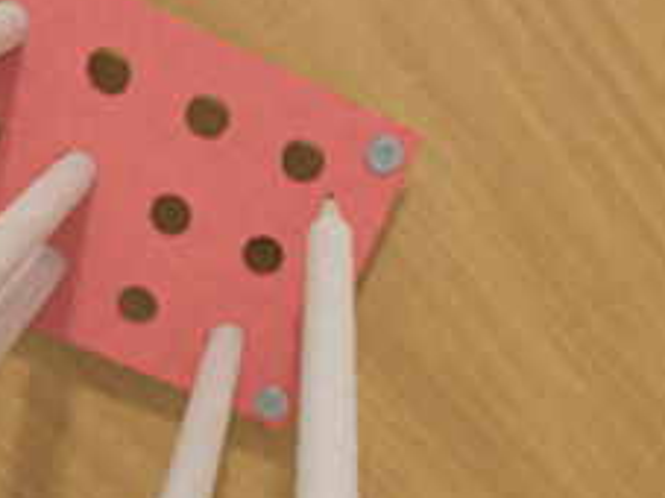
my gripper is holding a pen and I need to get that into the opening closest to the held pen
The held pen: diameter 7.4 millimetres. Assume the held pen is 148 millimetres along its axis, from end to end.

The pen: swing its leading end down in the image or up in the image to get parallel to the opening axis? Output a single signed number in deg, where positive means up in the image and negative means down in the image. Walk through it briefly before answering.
Leading end at x=329, y=195
50 mm back along its center line: x=328, y=331
If it were straight, that would be at x=327, y=272
The difference has a component of 60.6 px down in the image
At about 6.86 px/mm, that's 60.6 / 6.86 = 8.8 mm
Its tail end leans asin(8.8 / 50) = 10° that way, so its leading end points up in the image
So: -10

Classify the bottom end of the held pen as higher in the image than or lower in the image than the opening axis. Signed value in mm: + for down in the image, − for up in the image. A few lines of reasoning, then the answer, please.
Leading end at x=329, y=195, opening at x=302, y=161
Gap along the axis ≈ 16.0 mm
Pushed straight in, it lands at x=330, y=177
Its miss has a component of 15.2 px down in the image
Scale that way ≈ 5.51 px/mm
Offset = 15.2 / 5.51 = 2.8 mm
So: 2.8

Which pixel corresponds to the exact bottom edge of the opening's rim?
x=302, y=185

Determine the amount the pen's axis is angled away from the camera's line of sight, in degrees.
22°
